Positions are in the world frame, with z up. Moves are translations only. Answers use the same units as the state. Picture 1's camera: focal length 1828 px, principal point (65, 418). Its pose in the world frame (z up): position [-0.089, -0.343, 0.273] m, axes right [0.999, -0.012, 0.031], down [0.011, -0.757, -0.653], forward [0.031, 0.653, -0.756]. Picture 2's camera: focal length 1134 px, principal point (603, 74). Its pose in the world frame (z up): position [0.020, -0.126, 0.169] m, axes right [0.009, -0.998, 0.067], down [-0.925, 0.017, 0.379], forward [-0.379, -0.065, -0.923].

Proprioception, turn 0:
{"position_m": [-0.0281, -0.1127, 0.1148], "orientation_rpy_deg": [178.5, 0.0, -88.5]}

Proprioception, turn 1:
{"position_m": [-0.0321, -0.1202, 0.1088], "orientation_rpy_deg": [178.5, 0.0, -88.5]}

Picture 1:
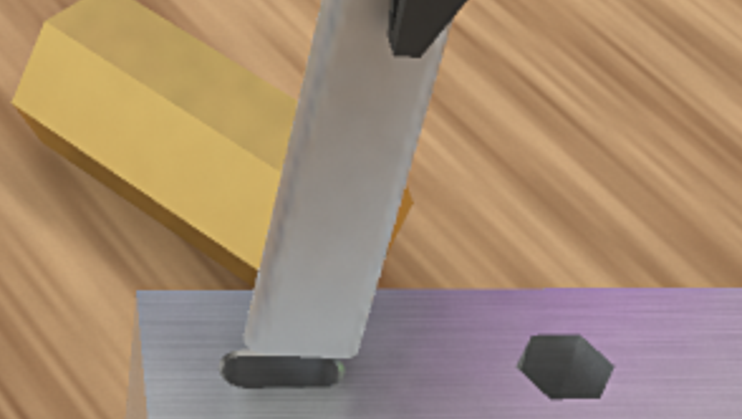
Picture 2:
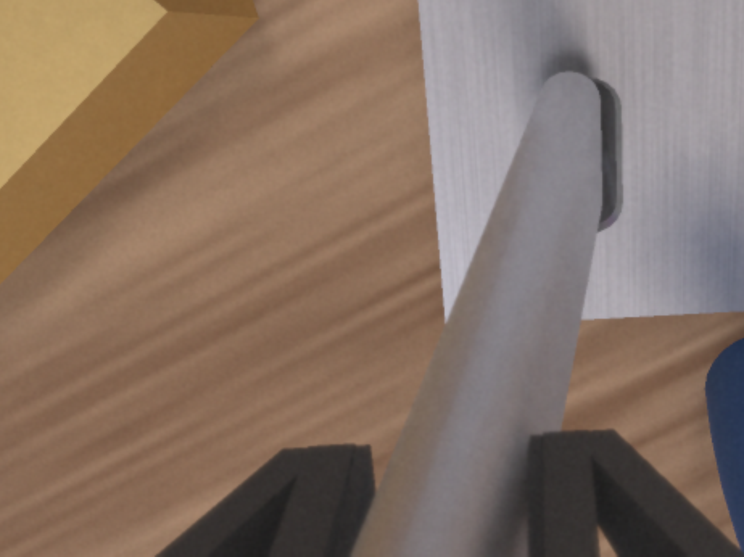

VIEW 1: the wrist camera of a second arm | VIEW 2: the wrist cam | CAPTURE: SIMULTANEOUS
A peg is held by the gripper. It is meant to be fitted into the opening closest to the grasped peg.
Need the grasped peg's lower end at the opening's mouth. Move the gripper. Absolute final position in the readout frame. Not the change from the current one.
[-0.0351, -0.1223, 0.1045]

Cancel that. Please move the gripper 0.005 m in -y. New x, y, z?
[-0.0321, -0.1252, 0.1088]
